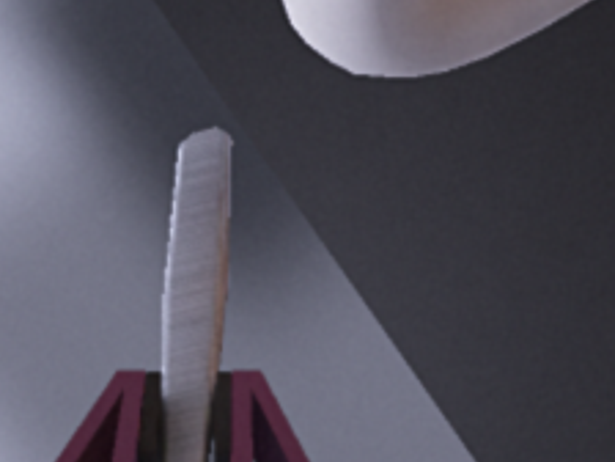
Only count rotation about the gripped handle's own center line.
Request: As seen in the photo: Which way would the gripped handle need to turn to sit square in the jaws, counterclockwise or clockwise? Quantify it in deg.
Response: 16° clockwise
